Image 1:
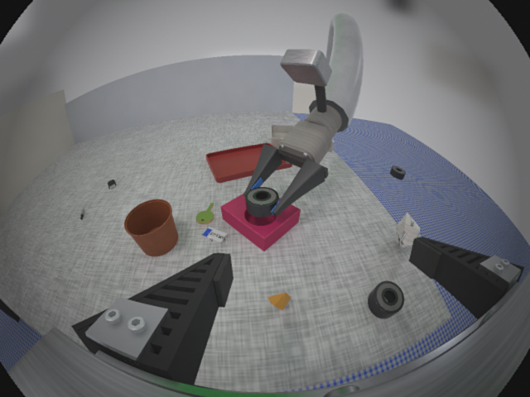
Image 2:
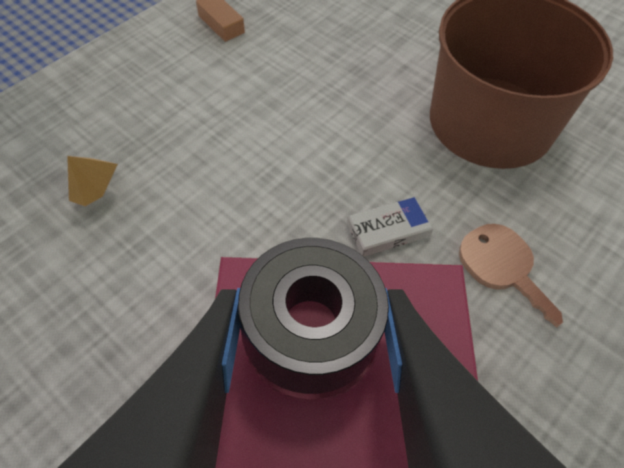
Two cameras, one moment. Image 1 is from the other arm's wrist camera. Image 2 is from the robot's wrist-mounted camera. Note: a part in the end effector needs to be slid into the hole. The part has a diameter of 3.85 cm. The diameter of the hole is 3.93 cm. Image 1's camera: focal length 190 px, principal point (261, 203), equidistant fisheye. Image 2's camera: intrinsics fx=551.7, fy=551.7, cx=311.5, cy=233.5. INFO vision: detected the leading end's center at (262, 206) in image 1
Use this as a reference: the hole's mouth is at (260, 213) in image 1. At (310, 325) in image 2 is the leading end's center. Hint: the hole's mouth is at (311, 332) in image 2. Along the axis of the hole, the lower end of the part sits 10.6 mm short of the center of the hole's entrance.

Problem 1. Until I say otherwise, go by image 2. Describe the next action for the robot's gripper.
Tilt the part's top 3 deg left, pivoting on its leading end. Shift the part 0.5 mm right and 2.3 mm away from the camera. Then guide it straight in.
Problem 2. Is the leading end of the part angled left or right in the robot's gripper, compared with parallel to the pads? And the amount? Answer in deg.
Left, 4 deg
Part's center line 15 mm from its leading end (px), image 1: (261, 196)
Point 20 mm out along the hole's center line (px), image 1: (260, 200)
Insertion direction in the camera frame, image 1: [0.00, 0.78, 0.63]
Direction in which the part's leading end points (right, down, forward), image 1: [0.03, 0.80, 0.60]
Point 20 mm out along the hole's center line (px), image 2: (313, 302)
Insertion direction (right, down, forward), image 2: [-0.01, 0.54, 0.84]
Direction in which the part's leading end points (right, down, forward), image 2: [-0.06, 0.54, 0.84]
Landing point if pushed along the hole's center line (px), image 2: (309, 339)
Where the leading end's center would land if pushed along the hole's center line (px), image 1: (262, 213)
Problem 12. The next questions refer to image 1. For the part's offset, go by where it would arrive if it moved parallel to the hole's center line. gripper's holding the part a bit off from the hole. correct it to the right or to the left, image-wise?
to the left
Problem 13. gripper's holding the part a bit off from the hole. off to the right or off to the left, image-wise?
to the right
